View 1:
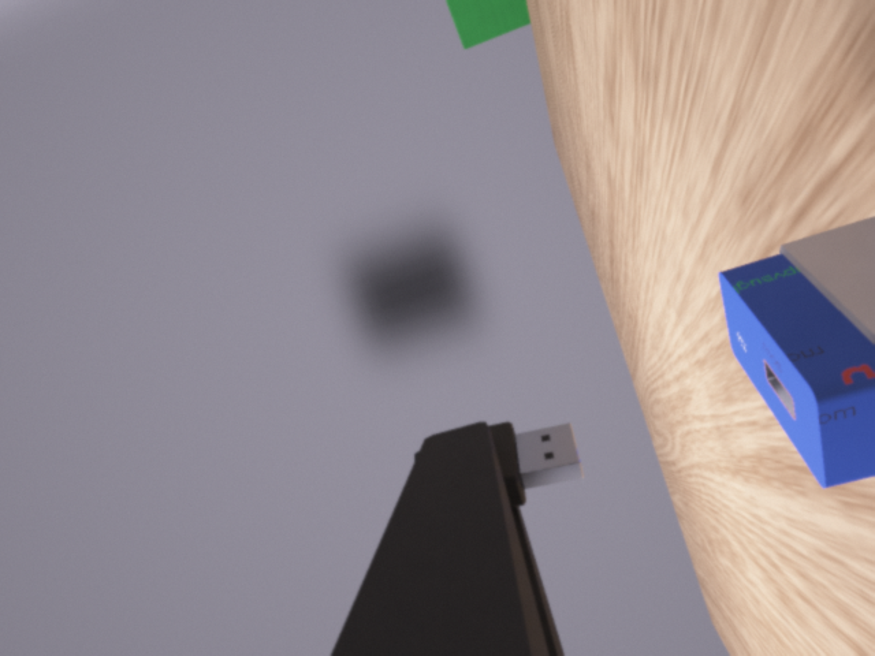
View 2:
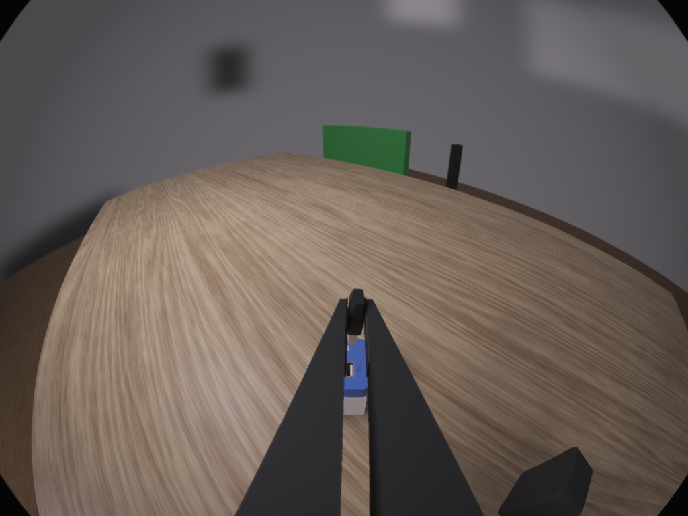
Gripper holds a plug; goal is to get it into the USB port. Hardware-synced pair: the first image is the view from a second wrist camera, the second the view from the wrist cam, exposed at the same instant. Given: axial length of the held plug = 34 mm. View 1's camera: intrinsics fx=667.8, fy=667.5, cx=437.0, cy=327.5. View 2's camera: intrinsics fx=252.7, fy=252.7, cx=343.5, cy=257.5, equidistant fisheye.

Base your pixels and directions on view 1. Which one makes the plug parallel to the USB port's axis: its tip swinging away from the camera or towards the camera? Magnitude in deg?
towards, 3°
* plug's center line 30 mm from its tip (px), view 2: x=357, y=301
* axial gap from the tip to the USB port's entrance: 40 mm
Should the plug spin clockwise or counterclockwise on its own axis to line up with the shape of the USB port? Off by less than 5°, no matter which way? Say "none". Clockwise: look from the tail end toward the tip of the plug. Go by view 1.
none
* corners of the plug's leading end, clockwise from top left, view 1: x=570, y=421, x=580, y=461, x=584, y=478, x=574, y=438
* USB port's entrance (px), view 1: x=779, y=388
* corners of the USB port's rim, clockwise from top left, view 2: x=347, y=362, x=353, y=362, x=353, y=376, x=346, y=376
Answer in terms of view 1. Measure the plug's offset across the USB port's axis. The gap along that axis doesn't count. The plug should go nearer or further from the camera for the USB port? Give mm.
Further, 1 mm.
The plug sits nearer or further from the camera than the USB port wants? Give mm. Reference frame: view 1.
Nearer, 1 mm.
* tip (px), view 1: x=577, y=449
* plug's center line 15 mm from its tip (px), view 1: x=504, y=463
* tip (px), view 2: x=351, y=337
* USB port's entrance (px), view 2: x=350, y=369
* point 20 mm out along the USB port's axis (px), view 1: x=674, y=416
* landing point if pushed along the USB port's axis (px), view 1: x=783, y=394
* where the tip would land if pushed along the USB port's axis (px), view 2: x=350, y=371
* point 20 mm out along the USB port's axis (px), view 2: x=350, y=353
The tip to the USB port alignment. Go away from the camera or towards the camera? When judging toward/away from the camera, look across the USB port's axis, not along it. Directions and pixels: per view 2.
away
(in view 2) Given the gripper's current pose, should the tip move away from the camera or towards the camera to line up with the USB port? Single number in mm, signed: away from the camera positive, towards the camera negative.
2
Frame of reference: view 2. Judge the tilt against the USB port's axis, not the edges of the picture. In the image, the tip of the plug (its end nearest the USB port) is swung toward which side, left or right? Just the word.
left
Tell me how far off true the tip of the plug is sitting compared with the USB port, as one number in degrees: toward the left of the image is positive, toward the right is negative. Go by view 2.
5°
